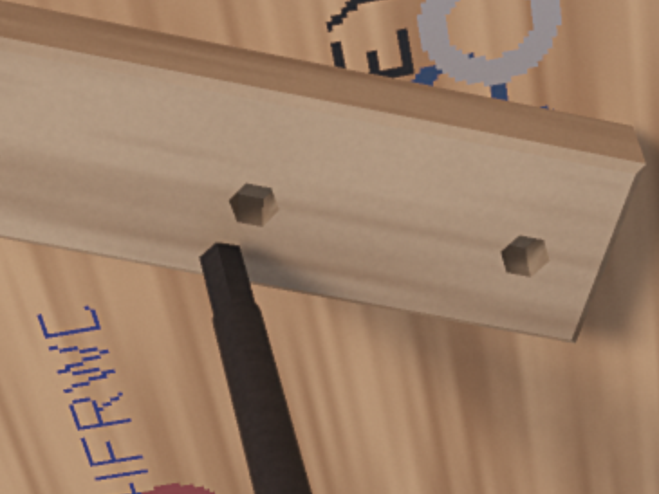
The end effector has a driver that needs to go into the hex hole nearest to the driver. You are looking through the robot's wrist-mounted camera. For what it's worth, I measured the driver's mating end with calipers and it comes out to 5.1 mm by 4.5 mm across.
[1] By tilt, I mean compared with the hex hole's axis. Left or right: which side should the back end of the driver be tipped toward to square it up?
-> Left

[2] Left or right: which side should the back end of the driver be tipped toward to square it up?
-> Left

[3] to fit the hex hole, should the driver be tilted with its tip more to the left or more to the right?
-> right

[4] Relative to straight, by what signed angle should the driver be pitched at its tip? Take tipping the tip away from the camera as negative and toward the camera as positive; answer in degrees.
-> -6°

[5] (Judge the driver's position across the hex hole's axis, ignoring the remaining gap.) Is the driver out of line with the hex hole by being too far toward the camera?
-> No

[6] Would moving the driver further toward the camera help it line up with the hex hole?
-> Yes

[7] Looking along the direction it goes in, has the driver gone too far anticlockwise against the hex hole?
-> No

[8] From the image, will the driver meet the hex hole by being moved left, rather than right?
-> No
